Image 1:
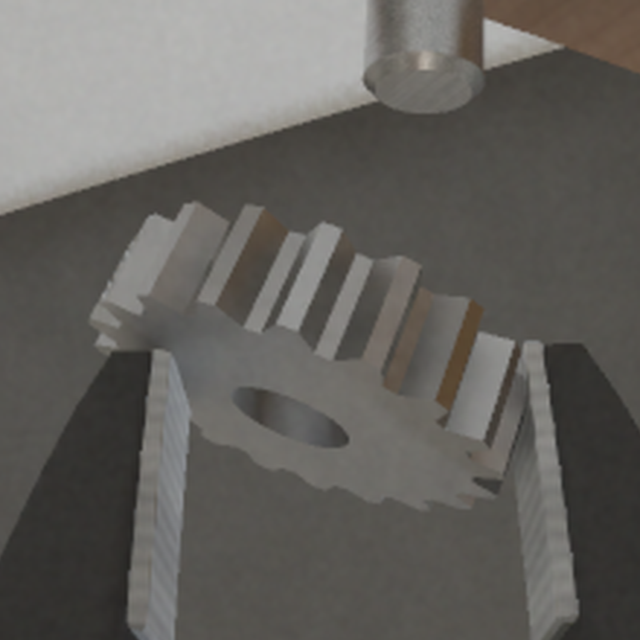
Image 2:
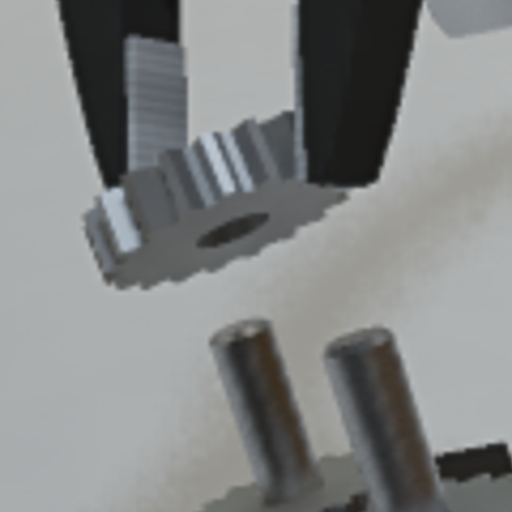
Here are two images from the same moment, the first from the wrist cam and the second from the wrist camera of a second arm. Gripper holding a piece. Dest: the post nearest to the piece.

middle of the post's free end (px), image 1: (423, 92)
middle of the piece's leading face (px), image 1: (325, 334)
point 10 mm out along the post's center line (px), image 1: (421, 180)
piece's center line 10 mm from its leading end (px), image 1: (290, 415)
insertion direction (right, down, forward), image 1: [0.05, -0.93, 0.37]
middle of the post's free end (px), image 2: (355, 337)
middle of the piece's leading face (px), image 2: (232, 230)
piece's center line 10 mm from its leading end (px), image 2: (210, 177)
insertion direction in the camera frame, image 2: [0.28, 0.94, 0.22]
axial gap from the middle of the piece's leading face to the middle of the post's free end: 23.8 mm
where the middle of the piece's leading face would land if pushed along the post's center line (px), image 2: (276, 365)
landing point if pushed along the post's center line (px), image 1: (337, 131)
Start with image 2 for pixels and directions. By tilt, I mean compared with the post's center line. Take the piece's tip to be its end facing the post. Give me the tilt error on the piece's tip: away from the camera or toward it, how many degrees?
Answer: Toward the camera, 21°
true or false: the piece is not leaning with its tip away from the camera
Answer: true
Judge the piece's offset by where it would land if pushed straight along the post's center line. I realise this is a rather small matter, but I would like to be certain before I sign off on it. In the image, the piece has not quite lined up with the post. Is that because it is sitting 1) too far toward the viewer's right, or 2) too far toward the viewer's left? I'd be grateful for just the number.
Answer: 2
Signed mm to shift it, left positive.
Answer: -14.1 mm
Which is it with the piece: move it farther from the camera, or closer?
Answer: Move it farther from the camera, 2.2 mm.
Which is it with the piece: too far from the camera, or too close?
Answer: Too close to the camera, 2.2 mm.
